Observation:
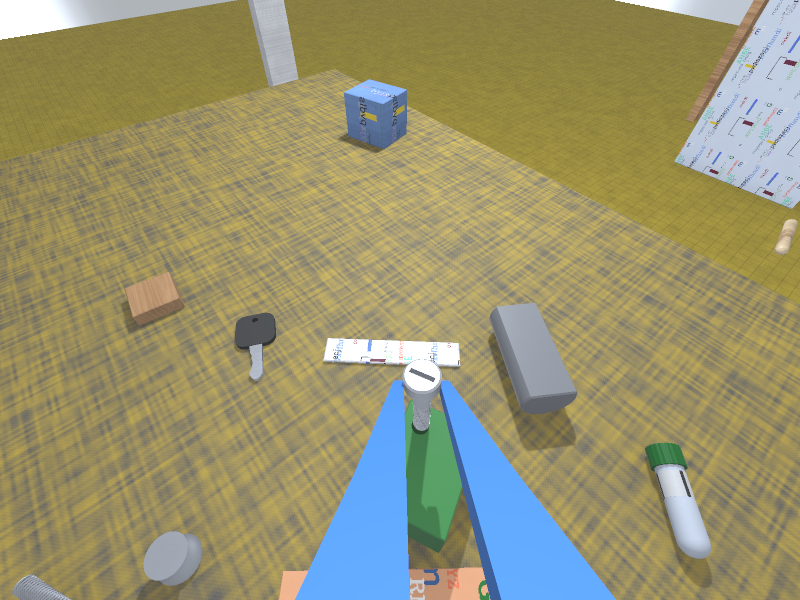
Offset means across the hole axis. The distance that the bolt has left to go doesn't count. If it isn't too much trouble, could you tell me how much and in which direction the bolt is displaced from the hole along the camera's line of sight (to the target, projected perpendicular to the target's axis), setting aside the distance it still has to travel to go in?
0.8 mm away from the camera

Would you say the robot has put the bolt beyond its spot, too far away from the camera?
Yes

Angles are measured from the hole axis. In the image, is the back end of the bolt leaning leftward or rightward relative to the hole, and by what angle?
Leftward, 2°
